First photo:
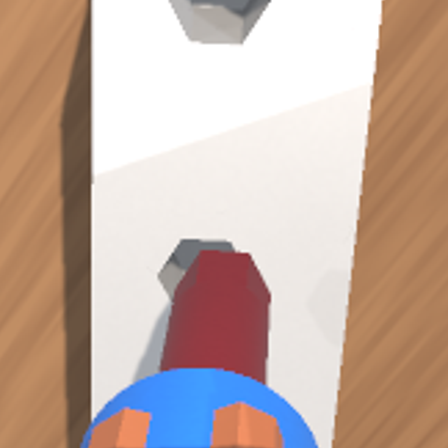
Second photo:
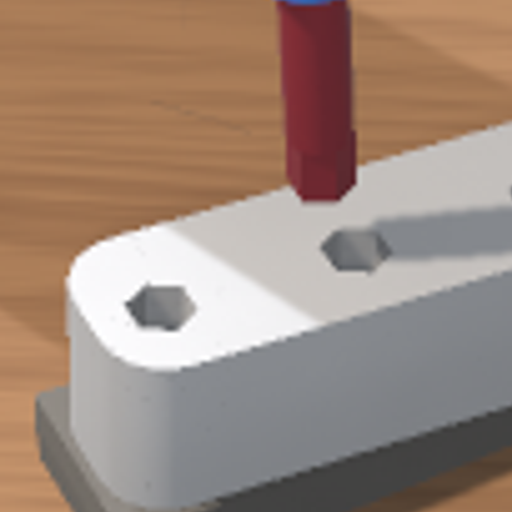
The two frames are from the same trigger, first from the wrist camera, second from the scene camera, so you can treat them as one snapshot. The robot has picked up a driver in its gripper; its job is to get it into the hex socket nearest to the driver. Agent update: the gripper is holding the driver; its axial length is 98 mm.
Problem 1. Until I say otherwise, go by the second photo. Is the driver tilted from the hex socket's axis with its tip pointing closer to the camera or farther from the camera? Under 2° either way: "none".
Farther
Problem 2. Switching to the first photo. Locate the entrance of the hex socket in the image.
[204, 278]
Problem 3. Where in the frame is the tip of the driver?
[223, 288]
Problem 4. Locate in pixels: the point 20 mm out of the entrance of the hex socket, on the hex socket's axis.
[198, 370]
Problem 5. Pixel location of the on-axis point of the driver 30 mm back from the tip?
[207, 419]
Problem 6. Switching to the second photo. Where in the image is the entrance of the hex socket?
[356, 249]
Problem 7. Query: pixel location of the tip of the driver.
[322, 184]
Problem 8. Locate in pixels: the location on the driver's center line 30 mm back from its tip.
[314, 17]
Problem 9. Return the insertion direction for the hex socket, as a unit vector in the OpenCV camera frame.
[-0.04, 0.67, 0.74]
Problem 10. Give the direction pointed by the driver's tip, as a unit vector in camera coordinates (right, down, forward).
[0.03, 0.61, 0.79]
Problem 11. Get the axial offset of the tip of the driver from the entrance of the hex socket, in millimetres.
12 mm
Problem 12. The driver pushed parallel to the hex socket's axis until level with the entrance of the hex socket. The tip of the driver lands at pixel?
[319, 250]
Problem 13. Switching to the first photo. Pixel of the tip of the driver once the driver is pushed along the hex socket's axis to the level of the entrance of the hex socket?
[225, 239]
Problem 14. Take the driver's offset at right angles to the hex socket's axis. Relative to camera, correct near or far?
Far
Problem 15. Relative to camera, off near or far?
Near
